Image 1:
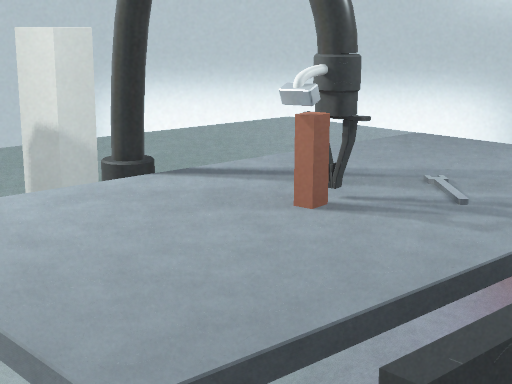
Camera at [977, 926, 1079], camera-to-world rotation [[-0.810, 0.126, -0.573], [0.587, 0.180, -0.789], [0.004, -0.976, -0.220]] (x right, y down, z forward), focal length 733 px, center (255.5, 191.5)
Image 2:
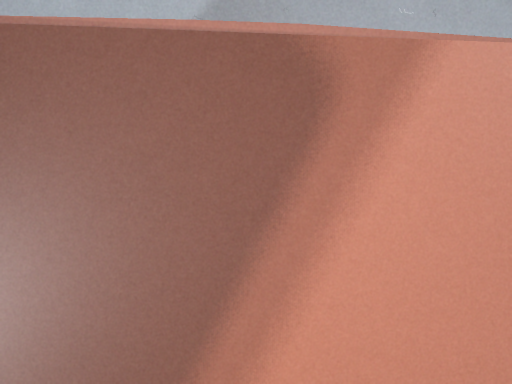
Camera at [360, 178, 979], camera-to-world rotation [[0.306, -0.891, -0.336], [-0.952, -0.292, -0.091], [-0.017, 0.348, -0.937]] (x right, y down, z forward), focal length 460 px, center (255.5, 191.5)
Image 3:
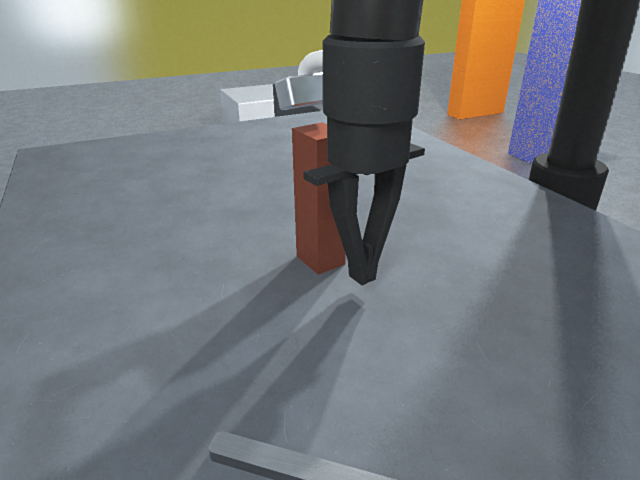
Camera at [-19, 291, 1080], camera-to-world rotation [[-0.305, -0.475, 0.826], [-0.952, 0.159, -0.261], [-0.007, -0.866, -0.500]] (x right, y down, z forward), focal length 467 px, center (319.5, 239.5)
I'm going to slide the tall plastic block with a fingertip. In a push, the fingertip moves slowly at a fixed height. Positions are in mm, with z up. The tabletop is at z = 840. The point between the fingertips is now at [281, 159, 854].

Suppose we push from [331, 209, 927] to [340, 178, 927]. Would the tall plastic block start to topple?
Yes.
